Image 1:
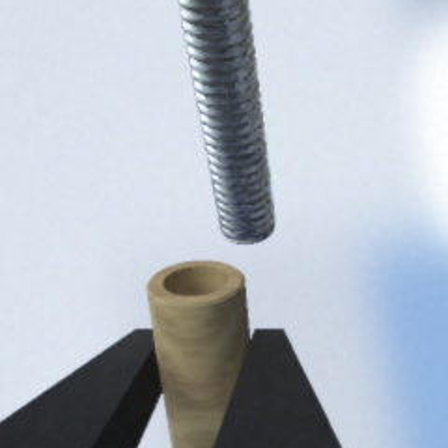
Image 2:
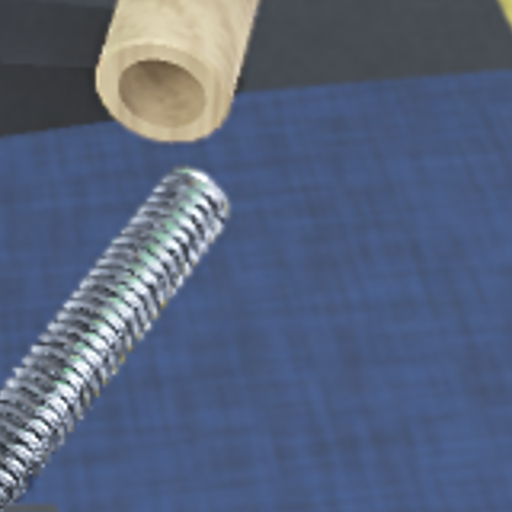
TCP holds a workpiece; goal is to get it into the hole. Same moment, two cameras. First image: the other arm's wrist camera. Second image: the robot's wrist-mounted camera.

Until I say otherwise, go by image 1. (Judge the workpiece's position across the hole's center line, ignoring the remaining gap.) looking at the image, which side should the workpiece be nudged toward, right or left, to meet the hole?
left
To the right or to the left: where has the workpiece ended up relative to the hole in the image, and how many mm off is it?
To the right, 8.0 mm
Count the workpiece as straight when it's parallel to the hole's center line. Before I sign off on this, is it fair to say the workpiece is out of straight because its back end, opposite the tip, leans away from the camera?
No
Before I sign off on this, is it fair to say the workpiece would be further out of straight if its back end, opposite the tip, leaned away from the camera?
No
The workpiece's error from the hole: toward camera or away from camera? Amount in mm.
Away from camera, 3.8 mm.
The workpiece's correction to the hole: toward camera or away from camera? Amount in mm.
Toward camera, 3.8 mm.
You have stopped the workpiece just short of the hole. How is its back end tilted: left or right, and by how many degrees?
Left, 4°
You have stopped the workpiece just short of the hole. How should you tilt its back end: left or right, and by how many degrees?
Right, 4°
